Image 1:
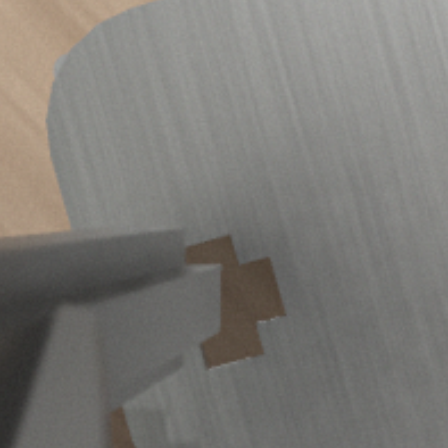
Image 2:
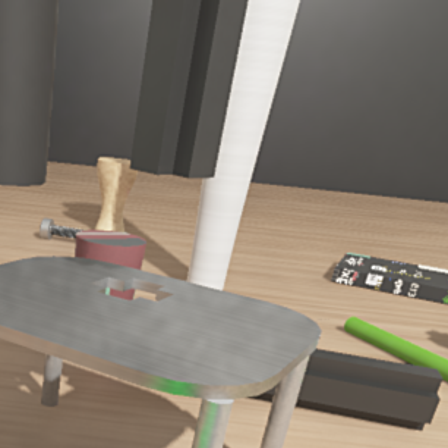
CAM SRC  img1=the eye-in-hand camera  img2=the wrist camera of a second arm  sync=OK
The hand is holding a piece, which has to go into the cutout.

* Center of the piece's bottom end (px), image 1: (151,296)
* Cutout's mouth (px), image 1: (218,302)
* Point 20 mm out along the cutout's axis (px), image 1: (190,315)
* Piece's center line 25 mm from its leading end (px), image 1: (98,314)
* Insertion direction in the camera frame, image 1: [0.08, -0.06, 1.00]
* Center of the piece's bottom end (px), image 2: (171,171)
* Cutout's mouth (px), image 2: (131,288)
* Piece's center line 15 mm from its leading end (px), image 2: (184,92)
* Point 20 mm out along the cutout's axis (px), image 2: (145,197)
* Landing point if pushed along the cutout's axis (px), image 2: (151,290)
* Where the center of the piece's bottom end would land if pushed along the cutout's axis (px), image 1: (191,282)

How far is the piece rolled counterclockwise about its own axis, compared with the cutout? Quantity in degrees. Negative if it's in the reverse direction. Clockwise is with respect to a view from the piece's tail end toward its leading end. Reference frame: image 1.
-17

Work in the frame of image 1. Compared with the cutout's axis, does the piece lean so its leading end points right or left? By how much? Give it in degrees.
0 degrees

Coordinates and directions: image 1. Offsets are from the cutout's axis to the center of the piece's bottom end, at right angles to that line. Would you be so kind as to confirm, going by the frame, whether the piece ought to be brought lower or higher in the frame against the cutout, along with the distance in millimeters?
Lower, 3 mm

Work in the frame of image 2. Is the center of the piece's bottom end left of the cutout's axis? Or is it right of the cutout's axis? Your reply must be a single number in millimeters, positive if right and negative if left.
5

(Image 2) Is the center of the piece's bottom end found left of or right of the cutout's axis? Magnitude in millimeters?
5 mm right
